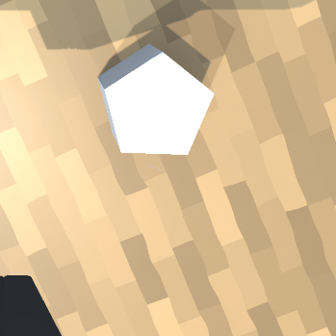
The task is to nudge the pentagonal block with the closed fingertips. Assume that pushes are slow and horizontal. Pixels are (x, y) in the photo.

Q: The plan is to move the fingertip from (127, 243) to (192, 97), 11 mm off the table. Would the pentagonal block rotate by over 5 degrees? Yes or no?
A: Yes
